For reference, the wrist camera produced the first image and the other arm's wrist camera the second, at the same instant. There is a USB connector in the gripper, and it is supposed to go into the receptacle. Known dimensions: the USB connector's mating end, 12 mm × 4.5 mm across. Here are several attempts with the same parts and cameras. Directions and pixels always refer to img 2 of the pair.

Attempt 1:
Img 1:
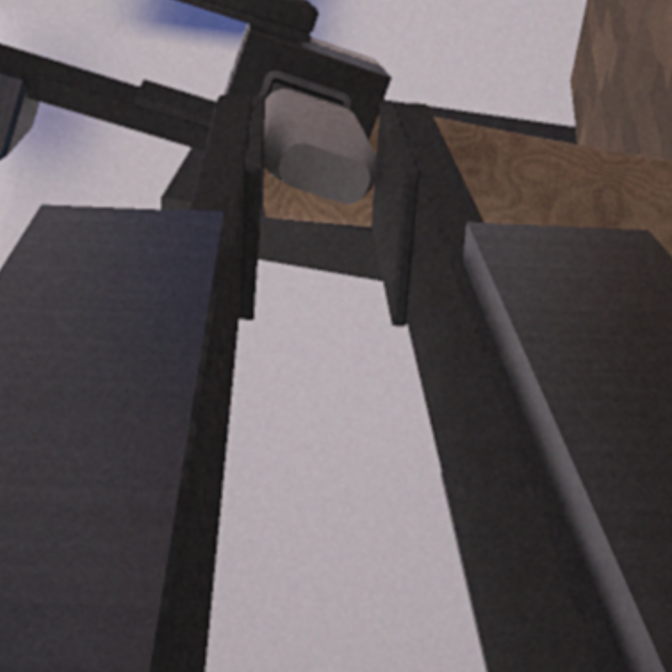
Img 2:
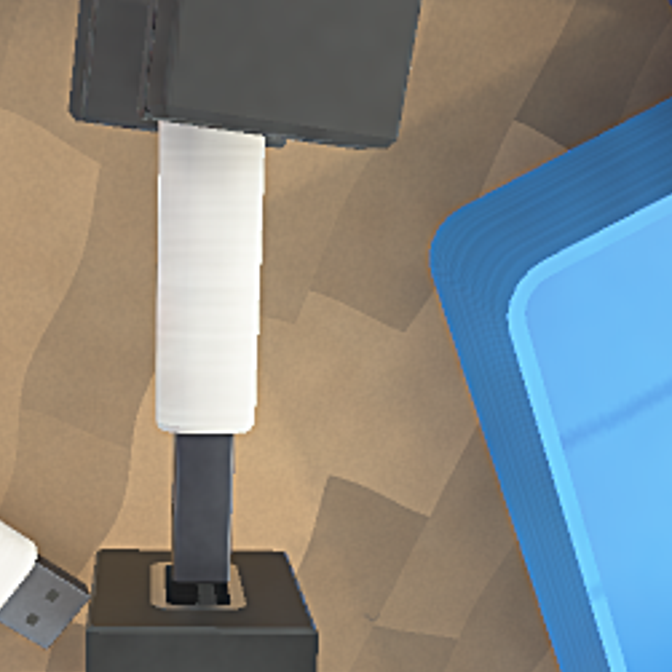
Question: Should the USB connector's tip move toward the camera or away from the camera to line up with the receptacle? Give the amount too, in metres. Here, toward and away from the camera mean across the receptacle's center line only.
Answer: 0.000 m
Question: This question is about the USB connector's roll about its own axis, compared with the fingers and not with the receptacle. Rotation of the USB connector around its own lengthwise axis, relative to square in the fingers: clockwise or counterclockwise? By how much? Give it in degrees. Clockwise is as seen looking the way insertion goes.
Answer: 17 degrees clockwise
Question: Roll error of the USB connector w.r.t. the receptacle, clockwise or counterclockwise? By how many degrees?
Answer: 0 degrees
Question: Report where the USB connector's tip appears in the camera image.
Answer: (198, 565)
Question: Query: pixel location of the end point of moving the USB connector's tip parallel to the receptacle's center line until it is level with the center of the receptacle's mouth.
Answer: (198, 584)

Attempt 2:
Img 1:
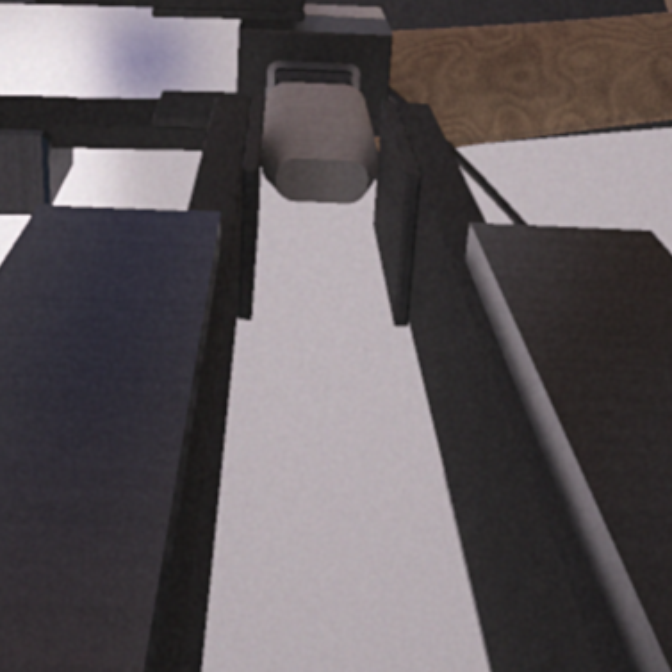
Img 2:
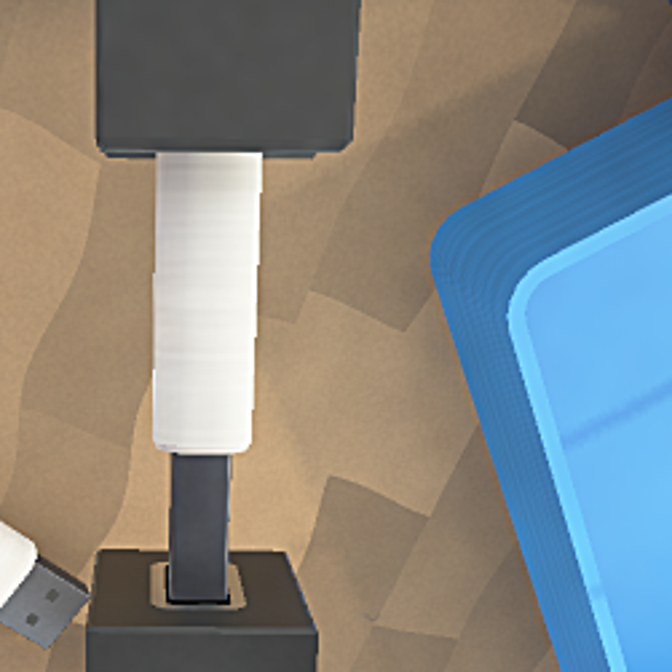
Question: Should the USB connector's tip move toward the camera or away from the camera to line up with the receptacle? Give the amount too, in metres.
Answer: 0.000 m
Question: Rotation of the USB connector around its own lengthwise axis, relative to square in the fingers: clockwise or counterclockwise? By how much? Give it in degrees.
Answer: 0 degrees
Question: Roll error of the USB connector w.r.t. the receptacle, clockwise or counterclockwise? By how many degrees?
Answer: 0 degrees
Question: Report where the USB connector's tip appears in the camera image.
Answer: (196, 583)
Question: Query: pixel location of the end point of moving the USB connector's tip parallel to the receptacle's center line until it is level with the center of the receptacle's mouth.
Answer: (196, 584)
